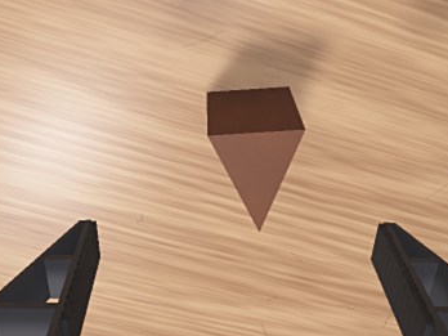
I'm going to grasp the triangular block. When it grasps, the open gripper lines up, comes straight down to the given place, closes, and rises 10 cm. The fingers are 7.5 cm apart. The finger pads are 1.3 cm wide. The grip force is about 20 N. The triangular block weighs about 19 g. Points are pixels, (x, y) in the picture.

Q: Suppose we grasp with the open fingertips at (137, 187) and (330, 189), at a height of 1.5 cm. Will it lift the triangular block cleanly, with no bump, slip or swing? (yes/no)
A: yes
